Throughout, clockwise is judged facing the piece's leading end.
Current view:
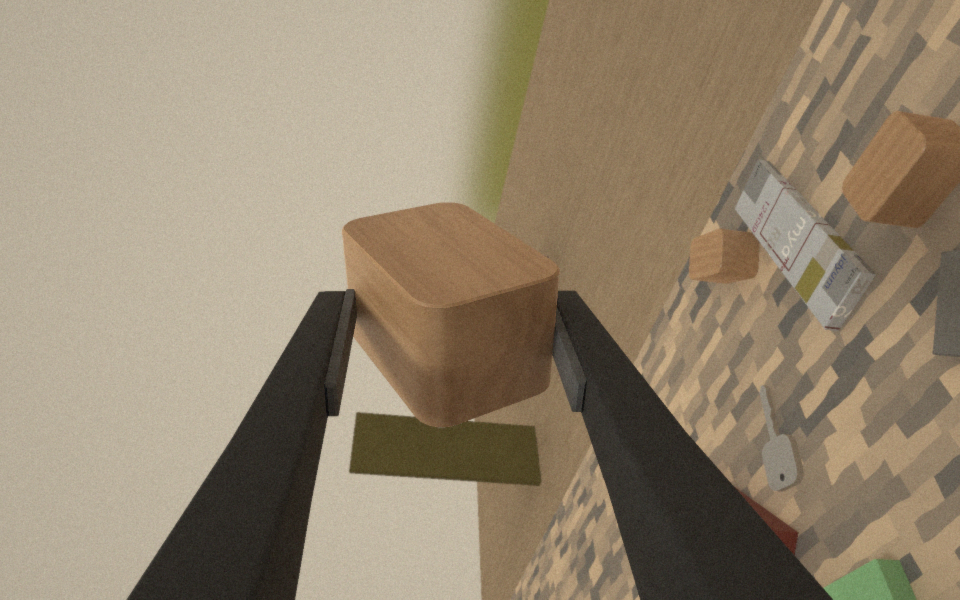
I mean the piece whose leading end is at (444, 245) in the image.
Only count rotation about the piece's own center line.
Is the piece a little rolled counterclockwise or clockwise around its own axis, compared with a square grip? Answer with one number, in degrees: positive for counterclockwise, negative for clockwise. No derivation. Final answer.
26
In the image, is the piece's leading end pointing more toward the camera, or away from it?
toward
